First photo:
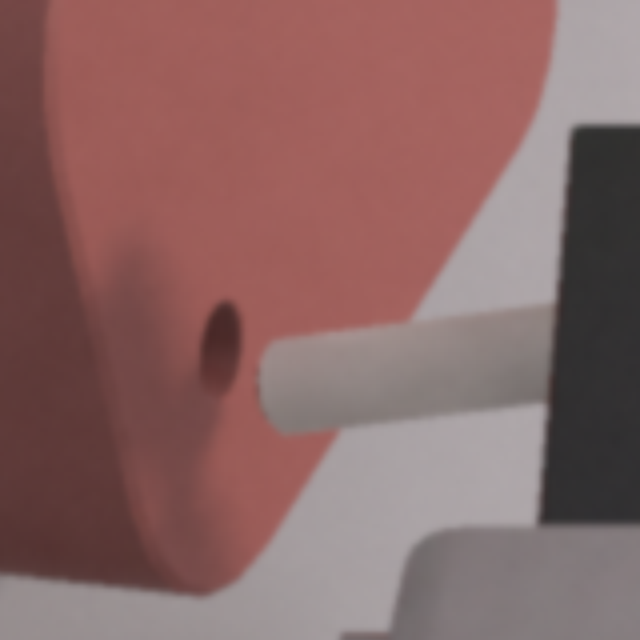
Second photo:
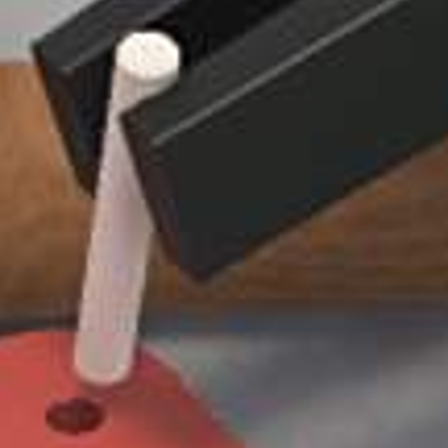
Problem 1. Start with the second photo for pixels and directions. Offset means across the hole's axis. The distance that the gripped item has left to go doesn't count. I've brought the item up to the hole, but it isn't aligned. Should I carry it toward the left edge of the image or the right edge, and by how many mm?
The left edge, 2 mm

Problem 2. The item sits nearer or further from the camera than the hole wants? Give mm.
Further, 1 mm.

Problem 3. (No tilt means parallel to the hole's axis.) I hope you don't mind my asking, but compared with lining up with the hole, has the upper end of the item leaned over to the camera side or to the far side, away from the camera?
Camera side

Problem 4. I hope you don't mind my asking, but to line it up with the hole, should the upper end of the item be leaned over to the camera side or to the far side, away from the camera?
Far side

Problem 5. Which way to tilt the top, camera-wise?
Away from the camera.

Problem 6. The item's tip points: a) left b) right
a

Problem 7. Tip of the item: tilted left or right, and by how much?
Left by 6°

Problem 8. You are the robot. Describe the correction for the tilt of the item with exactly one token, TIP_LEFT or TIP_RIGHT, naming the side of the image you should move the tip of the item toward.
TIP_RIGHT
